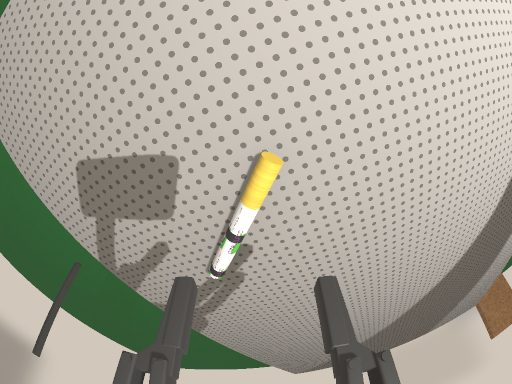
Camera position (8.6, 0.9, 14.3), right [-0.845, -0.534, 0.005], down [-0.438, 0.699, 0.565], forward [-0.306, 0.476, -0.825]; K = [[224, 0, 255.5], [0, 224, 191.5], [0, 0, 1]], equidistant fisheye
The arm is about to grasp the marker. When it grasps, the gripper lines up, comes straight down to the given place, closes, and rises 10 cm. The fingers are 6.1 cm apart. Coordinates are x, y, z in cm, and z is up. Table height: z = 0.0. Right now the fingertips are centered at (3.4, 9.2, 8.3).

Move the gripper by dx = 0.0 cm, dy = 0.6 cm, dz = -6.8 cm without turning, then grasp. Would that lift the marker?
No.
